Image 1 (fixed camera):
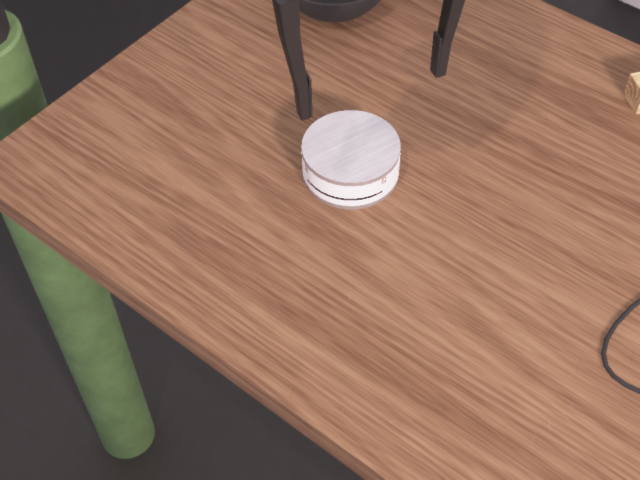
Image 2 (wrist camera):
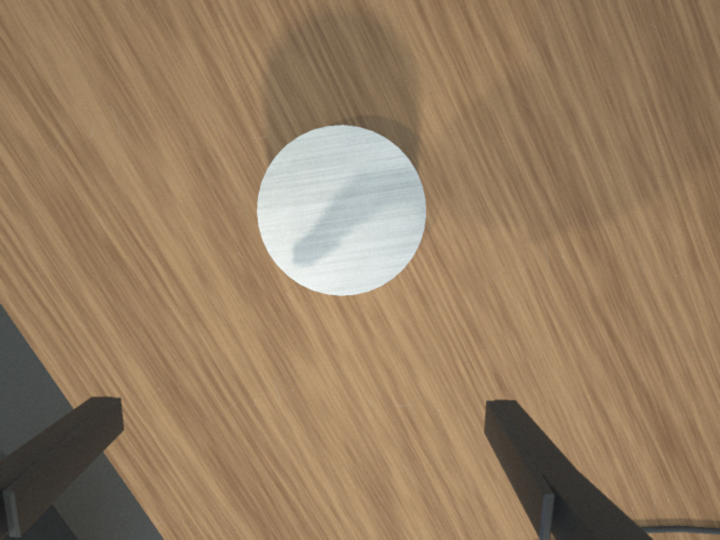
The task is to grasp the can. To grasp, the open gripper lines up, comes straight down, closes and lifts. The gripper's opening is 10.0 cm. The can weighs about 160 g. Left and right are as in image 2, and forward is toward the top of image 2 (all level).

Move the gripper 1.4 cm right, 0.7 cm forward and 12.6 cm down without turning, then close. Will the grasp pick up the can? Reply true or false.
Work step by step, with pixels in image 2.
Open fingertips: [267, 288] and [444, 289]
Their height above the table: 1.6 cm
Way in: clear.
The fingers overlap it by 1.9 cm from their tips.
They only catch its edge, so the first finger pushes it aside.
Answer: false

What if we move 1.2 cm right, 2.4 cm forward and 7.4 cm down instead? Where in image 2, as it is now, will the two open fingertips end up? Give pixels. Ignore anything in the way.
[237, 275] and [465, 278]

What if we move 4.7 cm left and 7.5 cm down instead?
[109, 328] and [332, 330]

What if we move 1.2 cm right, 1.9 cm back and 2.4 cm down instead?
[203, 430] and [497, 432]

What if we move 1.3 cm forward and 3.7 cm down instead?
[176, 327] and [455, 330]

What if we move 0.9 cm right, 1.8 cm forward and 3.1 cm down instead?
[194, 318] and [488, 321]

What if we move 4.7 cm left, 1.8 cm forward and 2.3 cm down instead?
[11, 324] and [322, 327]

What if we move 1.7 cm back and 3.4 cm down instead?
[179, 407] and [454, 410]
